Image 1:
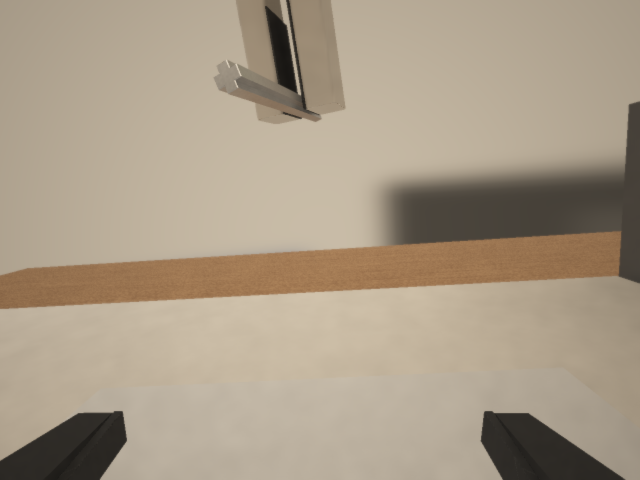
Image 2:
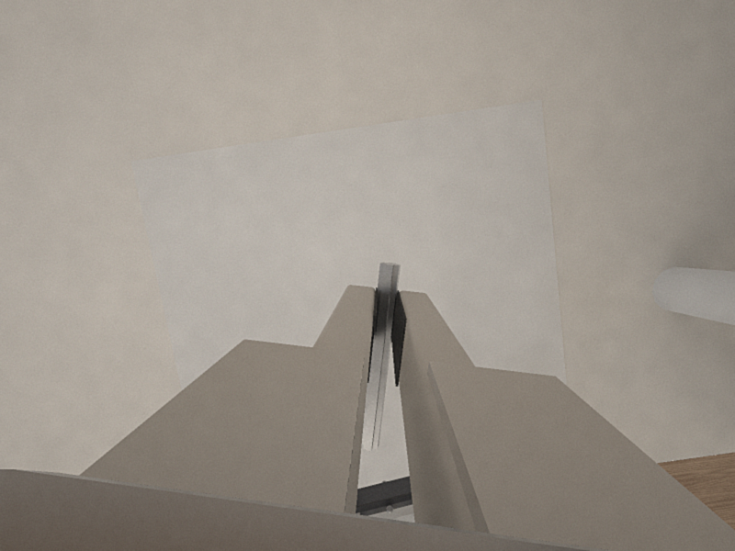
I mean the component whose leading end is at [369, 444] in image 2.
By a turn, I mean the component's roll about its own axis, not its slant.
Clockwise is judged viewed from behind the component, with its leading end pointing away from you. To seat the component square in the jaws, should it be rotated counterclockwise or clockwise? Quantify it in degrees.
counterclockwise, 14°
